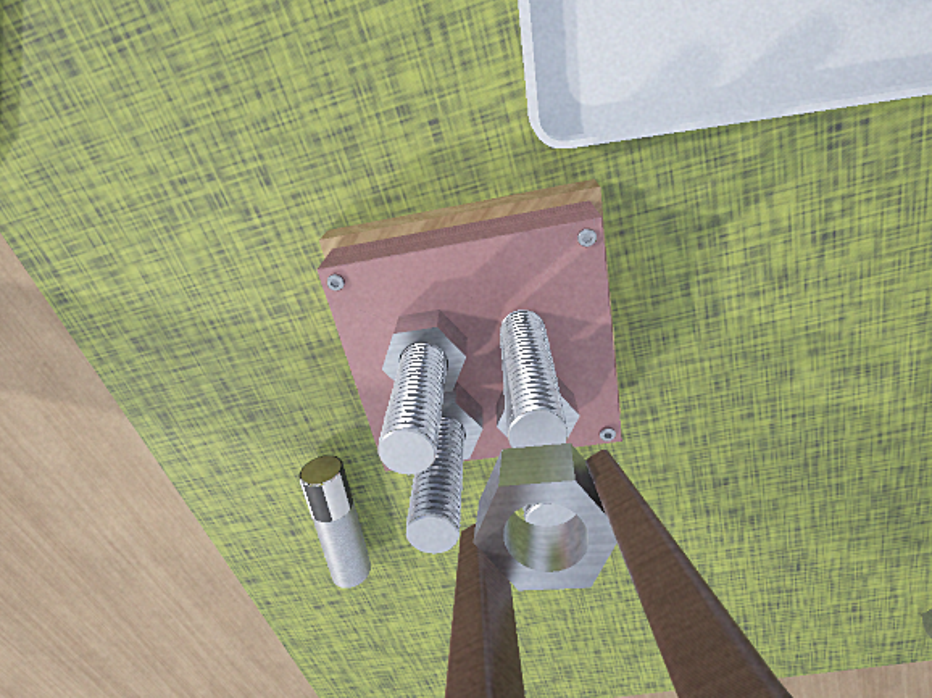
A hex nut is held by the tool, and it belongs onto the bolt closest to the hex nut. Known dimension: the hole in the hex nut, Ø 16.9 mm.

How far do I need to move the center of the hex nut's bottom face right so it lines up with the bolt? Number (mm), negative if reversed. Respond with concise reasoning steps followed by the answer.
Leading end at (544, 495), bolt at (537, 436)
Gap along the axis ≈ 19.5 mm
Pushed straight on, it lands at (536, 438)
Its miss has a component of 1.6 px left
Scale that way ≈ 3.94 px/mm
Offset = 1.6 / 3.94 = 0.4 mm
Final answer: 0.4
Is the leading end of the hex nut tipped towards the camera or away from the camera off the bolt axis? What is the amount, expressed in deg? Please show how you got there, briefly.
If it were straight, the hex nut would be seen about 45° from end-on
It's seen about 37° from end-on
Its rear end leans 45 - 37 = 8° towards the camera, so its leading end points away from the camera
Final answer: away, 8°
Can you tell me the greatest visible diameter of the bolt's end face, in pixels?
57 px
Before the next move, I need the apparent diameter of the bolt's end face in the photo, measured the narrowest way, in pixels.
45 px
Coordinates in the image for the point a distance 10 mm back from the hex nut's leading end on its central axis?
(545, 525)
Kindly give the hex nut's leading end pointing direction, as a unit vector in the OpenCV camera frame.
[0.14, -0.31, 0.94]
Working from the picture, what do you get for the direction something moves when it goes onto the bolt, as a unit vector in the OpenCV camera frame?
[0.05, -0.44, 0.90]
